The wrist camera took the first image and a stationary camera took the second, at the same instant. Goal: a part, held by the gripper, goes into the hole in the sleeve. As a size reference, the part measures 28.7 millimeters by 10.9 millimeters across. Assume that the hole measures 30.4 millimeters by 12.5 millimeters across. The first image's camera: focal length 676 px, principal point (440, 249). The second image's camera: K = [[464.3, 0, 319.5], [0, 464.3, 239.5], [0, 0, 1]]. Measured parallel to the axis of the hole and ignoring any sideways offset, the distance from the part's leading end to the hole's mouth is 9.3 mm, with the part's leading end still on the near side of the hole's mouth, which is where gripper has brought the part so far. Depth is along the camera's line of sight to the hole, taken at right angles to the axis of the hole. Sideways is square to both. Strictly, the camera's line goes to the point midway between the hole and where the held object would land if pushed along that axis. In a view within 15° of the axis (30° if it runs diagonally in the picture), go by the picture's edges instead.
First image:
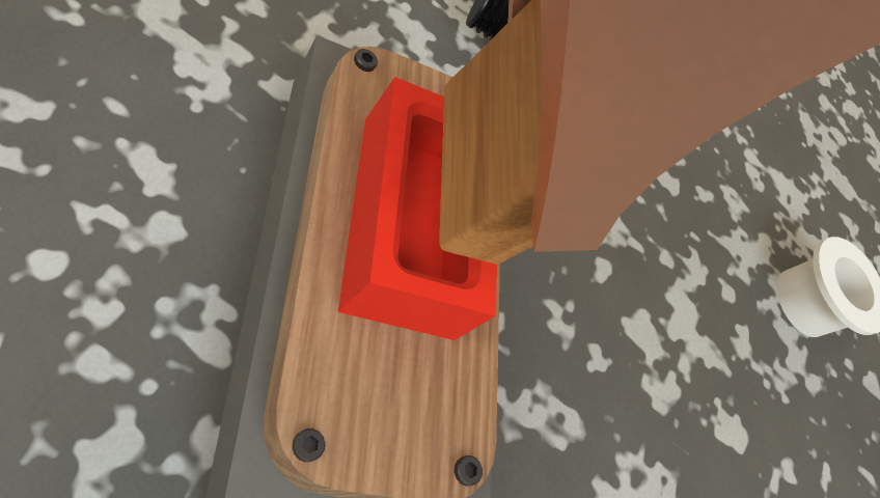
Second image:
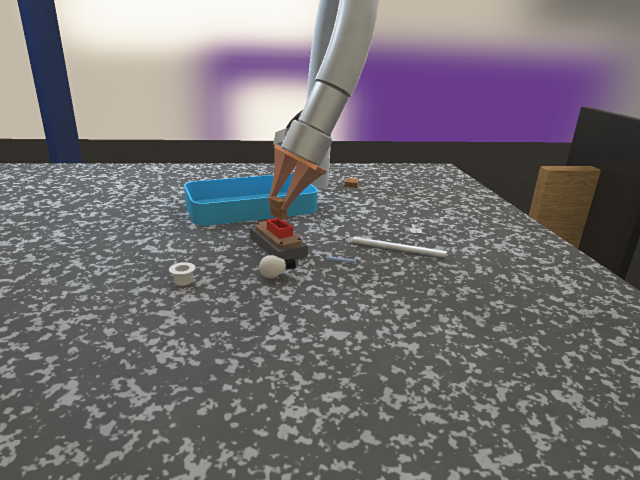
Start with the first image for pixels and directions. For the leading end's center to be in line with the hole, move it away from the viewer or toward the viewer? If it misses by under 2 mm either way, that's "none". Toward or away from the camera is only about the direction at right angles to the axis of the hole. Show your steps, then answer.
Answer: The first image: leading end at (470, 172), hole at (443, 191)
The second image: leading end at (279, 216), hole at (279, 223)
Let g be the gap along the axis, d the offset away from the first image's camera, and s the offset downward in the first image
s ≈ 0.9 mm
In the first image it looks 5.1 mm out along the axis: 0.65 g + 0.76 d = 5.1
In the second image it looks 9.2 mm out along the axis: 0.92 g - 0.38 d + 0.05 s = 9.2
Solving: g = 9.4 mm, d = -1.3 mm
Final answer: none
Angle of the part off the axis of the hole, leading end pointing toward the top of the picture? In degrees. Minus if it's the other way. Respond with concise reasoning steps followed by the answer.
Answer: Leading end at (470, 172)
10 mm back along its center line: (509, 143)
If it were straight, that would be at (505, 138)
The difference has a component of 6.3 px toward the bottom of the picture
At about 7.04 px/mm, that's 6.3 / 7.04 = 0.9 mm
Its tail end leans asin(0.9 / 10) = 5° that way, so its leading end points toward the top of the picture
Final answer: 5
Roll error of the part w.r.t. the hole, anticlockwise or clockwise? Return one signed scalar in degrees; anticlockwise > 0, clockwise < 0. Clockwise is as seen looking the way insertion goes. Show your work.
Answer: Across its leading end, its midline runs from (443, 162) to (497, 180)
Matched to the hole, that would run from (443, 160) to (497, 182)
So it's rolled about 4° anticlockwise
Final answer: 4
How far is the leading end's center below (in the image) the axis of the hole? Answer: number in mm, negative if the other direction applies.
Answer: 0.9
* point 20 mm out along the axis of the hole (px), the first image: (508, 126)
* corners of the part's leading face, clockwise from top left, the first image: (445, 86), (497, 106), (497, 263), (440, 248)
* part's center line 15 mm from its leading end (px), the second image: (278, 206)
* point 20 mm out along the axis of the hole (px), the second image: (279, 209)
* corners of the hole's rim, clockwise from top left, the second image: (270, 220), (278, 218), (288, 226), (280, 227)
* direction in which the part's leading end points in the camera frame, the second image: [0.05, 0.92, 0.39]
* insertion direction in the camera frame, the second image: [-0.04, 0.91, 0.41]
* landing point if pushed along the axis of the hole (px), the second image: (279, 222)
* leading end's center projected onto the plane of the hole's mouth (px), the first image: (442, 199)
